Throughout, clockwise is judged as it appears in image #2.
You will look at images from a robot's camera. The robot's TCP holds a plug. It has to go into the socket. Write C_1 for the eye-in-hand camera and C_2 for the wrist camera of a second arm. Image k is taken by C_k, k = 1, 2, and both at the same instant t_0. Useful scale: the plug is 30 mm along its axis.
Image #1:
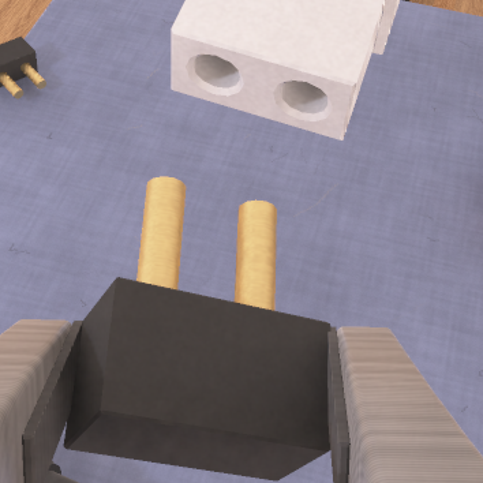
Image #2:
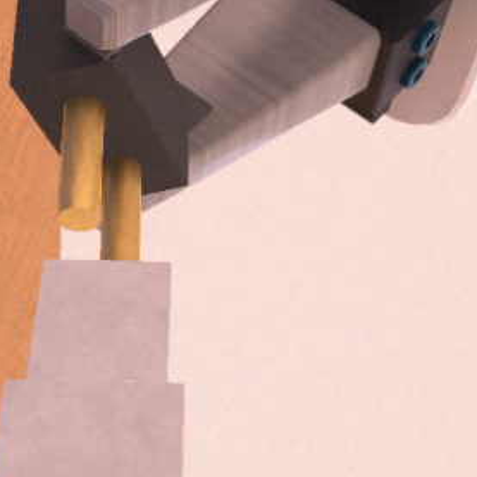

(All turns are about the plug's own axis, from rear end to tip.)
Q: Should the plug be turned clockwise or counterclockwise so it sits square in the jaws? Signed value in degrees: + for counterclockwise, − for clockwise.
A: -25
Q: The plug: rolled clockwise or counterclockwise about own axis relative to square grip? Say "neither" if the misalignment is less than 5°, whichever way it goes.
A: Counterclockwise
